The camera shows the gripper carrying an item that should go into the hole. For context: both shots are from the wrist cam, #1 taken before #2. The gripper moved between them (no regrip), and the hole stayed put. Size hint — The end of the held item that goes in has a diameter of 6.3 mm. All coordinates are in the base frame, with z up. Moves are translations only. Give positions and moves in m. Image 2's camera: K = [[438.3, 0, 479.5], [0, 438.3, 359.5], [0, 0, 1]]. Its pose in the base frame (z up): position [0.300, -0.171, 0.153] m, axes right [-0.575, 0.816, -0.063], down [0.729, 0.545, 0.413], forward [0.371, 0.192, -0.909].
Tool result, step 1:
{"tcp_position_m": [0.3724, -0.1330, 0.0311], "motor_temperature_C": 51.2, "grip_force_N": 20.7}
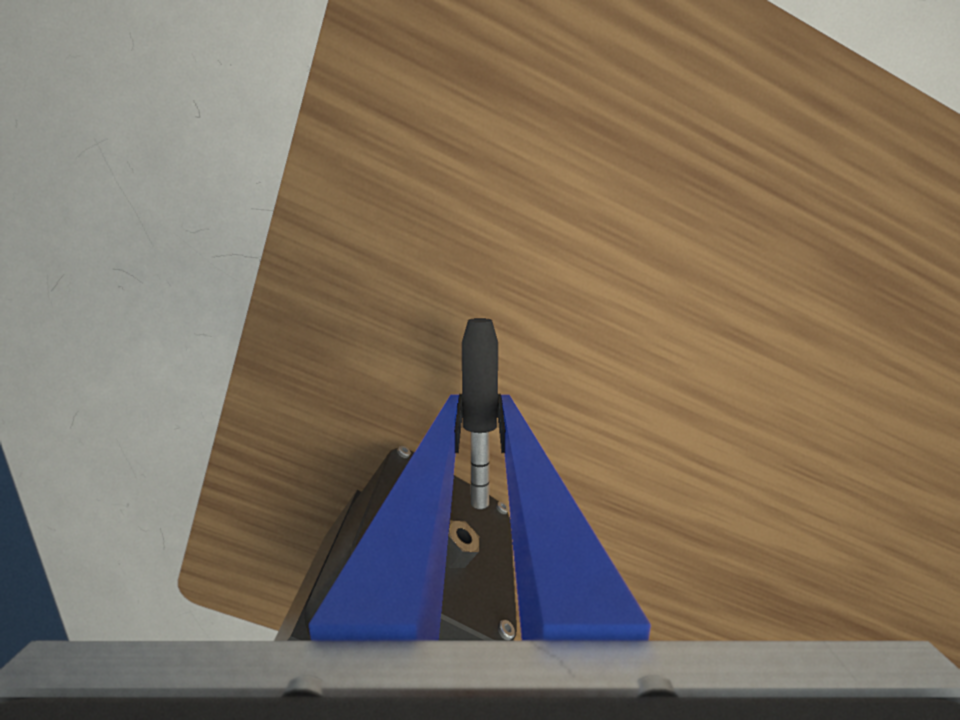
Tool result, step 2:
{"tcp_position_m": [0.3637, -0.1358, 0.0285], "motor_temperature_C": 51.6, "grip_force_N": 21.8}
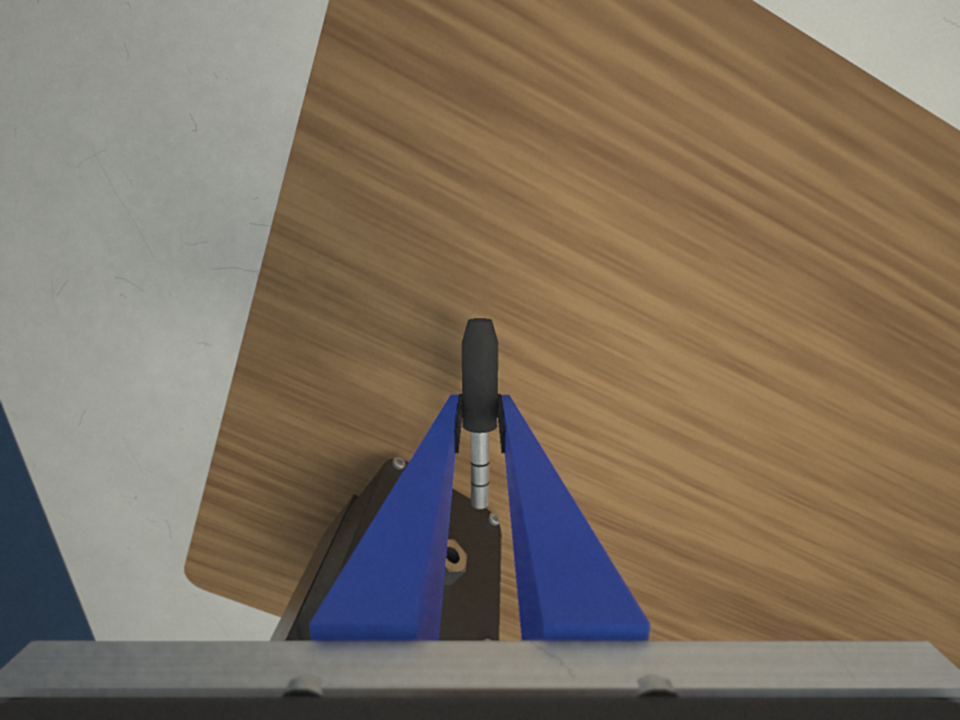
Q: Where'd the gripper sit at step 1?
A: [0.3724, -0.1330, 0.0311]
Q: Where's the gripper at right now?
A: [0.3637, -0.1358, 0.0285]
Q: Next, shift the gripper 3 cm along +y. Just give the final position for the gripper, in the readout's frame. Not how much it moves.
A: [0.3637, -0.1058, 0.0285]
